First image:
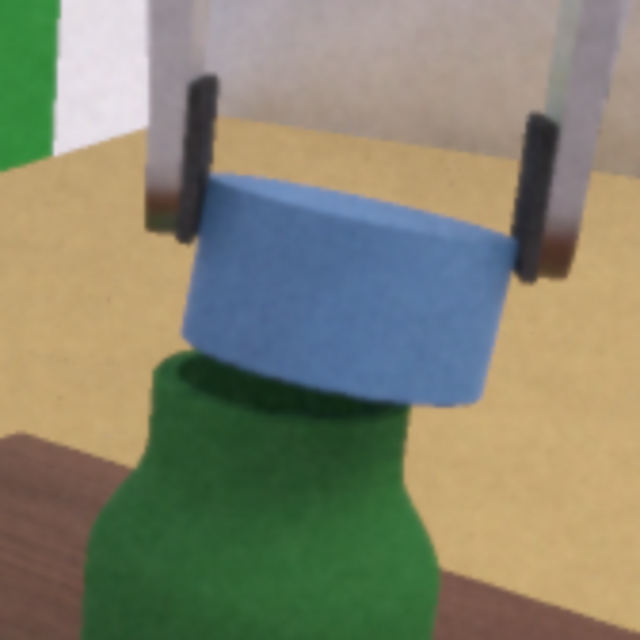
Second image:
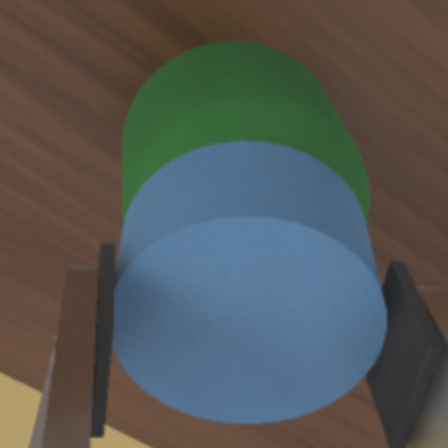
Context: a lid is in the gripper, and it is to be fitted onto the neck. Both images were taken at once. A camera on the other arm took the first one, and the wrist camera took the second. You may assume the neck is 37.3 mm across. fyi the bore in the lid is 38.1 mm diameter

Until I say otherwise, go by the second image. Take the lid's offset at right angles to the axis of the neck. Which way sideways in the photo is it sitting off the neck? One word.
left

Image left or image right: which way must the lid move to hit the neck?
Image right

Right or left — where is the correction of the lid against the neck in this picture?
Right

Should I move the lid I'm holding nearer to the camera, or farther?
I should move it farther.

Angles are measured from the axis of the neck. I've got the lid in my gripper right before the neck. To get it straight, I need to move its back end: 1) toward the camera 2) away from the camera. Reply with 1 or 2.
1

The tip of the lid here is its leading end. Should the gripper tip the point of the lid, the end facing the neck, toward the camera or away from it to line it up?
Away from it

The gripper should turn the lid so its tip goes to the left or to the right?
So the tip goes to the left.

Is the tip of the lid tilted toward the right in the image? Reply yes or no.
yes

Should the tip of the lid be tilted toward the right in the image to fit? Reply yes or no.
no
